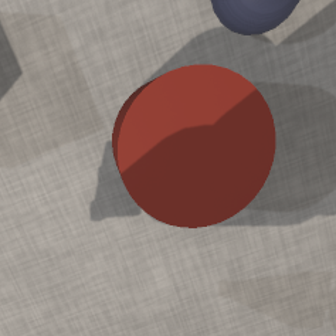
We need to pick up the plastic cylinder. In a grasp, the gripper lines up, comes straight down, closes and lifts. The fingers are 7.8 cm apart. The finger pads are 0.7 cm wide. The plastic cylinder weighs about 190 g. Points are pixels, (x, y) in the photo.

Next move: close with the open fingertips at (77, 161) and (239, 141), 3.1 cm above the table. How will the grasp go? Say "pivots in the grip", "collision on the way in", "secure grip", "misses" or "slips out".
collision on the way in
